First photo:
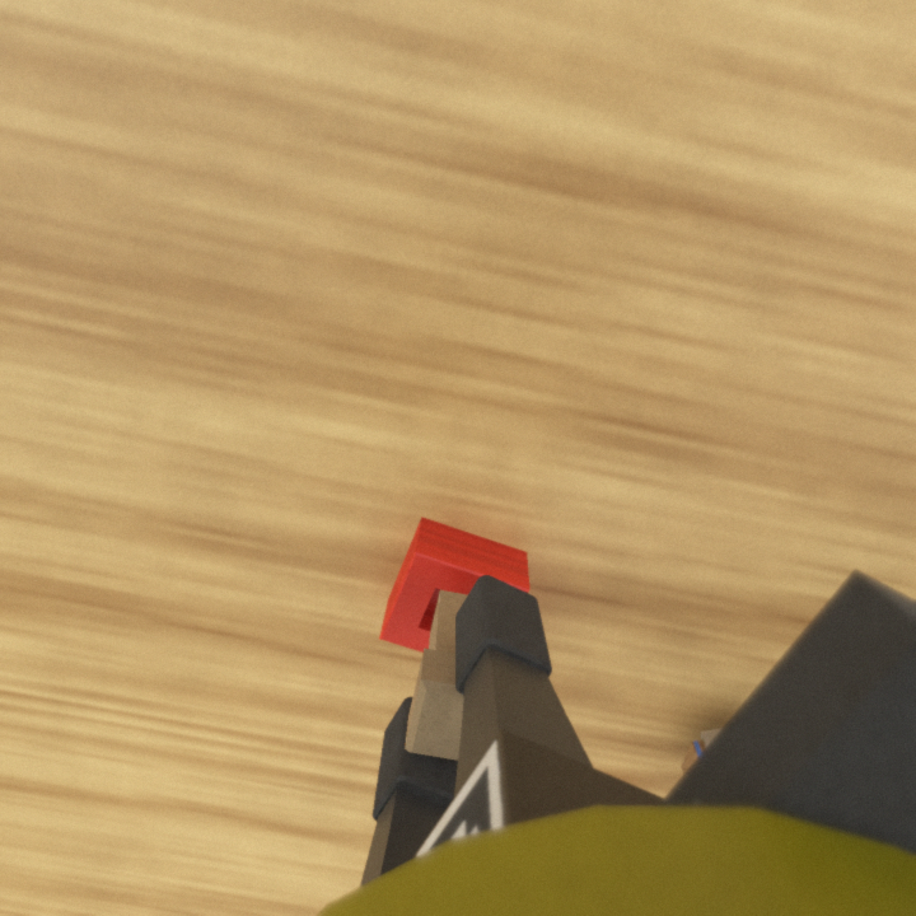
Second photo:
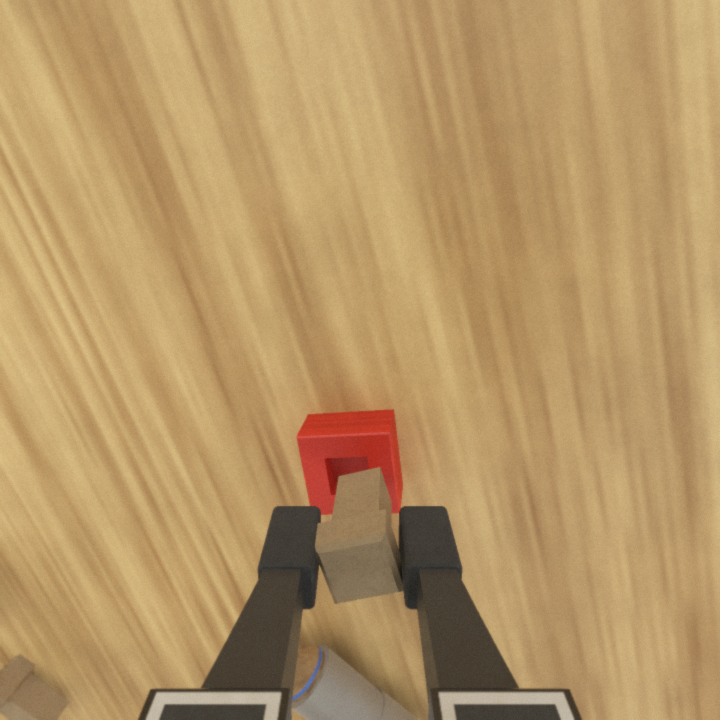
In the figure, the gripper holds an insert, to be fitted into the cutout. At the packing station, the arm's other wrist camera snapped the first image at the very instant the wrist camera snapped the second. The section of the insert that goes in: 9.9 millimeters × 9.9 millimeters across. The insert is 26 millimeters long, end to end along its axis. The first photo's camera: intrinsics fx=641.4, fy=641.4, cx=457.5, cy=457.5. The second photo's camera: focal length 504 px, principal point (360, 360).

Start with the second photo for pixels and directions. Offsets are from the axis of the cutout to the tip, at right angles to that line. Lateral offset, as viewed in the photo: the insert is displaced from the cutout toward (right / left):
Right
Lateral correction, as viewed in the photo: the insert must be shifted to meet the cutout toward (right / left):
Left
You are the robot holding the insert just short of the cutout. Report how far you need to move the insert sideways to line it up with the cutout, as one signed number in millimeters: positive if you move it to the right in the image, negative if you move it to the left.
-4.6 mm
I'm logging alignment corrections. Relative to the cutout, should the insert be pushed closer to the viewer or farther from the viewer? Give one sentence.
It should be pushed farther from the viewer.
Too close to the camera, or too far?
Too close.
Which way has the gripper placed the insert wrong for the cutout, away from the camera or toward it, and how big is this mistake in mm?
Toward the camera, 1.2 mm.
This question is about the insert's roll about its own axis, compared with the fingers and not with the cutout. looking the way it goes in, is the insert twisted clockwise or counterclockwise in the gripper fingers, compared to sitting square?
counterclockwise
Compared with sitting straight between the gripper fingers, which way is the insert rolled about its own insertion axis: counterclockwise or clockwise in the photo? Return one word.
counterclockwise
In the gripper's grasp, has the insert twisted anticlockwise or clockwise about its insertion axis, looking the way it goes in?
Anticlockwise
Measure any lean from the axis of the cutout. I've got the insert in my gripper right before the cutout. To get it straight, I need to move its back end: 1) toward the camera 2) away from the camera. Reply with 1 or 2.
2
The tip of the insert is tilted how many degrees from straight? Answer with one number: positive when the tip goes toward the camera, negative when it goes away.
-2°
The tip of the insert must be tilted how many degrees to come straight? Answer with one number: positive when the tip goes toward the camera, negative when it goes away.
+2°
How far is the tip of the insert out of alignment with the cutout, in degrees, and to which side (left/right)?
5 degrees, left
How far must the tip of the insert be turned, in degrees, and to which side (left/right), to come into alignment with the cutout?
5 degrees, right
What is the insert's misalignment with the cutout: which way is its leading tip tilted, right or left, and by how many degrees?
Left, 5 degrees
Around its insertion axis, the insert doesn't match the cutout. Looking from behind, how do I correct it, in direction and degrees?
Clockwise by 9°
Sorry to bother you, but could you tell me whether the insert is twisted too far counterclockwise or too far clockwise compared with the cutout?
Counterclockwise
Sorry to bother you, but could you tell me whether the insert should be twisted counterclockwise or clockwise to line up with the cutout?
Clockwise
